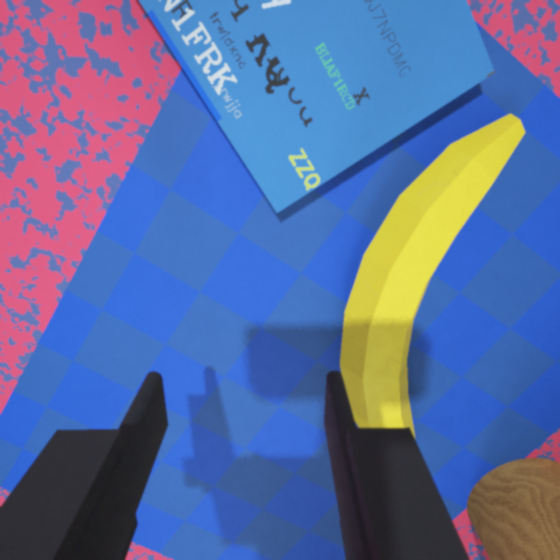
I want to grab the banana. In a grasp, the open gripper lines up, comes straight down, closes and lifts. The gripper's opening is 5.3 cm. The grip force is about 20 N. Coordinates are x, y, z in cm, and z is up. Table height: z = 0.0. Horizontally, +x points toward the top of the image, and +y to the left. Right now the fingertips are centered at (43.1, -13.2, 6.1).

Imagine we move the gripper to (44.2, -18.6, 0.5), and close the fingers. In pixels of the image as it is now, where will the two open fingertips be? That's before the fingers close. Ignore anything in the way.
(313, 301) and (428, 301)

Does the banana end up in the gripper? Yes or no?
Yes
